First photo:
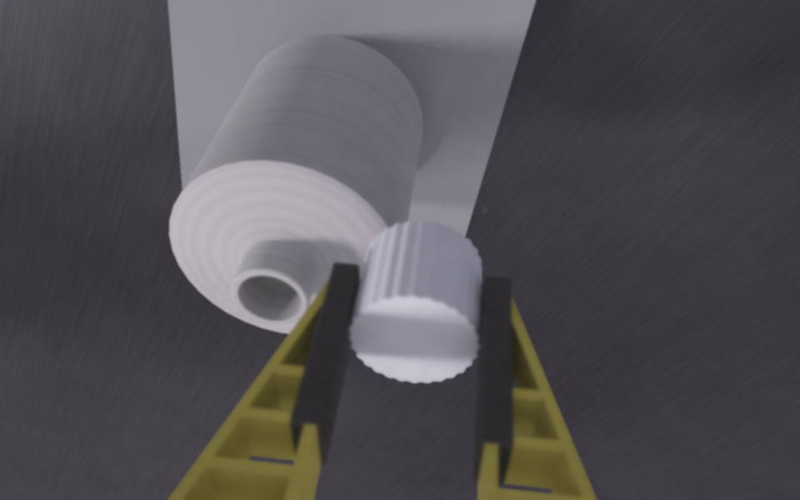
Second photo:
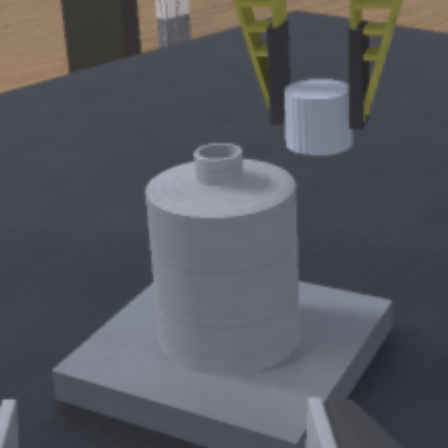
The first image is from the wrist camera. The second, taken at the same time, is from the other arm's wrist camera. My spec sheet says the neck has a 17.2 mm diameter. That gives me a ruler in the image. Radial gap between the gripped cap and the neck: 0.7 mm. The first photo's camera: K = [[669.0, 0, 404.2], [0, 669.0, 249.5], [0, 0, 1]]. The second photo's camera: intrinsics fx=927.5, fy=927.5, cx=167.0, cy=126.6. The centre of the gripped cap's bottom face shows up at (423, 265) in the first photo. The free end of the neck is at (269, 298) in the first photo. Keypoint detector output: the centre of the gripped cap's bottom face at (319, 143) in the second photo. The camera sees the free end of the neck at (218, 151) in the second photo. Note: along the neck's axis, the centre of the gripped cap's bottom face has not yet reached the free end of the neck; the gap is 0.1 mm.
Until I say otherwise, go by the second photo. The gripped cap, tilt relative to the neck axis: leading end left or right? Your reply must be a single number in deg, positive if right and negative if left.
0
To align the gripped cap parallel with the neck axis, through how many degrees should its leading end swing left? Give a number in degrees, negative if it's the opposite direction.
0
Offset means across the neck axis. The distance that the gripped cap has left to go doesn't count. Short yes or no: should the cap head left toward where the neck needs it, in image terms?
Yes
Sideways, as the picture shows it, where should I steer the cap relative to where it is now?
Further left
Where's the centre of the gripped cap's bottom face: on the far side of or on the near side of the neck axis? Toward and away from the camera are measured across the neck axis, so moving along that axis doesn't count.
Far side
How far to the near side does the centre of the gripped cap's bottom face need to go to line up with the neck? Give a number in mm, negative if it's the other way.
4
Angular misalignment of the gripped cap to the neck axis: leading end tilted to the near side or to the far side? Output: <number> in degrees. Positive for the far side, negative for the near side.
0
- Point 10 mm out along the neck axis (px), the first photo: (257, 333)
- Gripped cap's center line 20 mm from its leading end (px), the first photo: (413, 341)
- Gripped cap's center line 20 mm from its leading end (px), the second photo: (318, 90)
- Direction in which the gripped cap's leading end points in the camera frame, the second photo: [0.07, 0.94, 0.33]
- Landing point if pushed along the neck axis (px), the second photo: (319, 143)
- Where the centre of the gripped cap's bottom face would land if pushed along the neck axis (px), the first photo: (423, 264)
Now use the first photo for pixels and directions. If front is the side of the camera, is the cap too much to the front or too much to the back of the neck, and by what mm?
Too much to the front, 21 mm.
